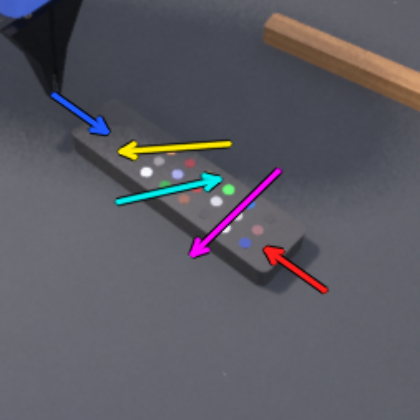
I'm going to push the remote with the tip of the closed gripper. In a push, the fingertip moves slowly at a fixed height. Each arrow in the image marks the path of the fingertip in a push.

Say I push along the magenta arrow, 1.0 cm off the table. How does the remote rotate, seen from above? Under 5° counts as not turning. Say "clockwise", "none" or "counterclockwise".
clockwise
